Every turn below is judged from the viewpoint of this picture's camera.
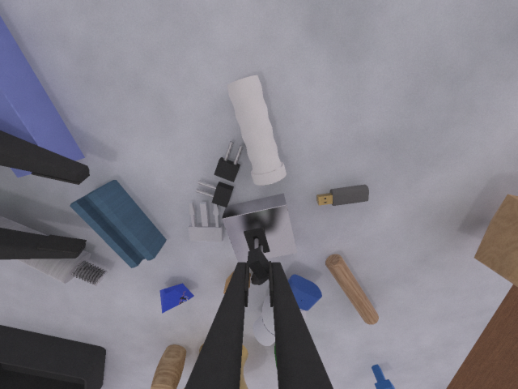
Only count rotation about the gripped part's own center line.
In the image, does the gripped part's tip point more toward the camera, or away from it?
Away
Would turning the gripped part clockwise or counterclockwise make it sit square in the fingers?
Clockwise
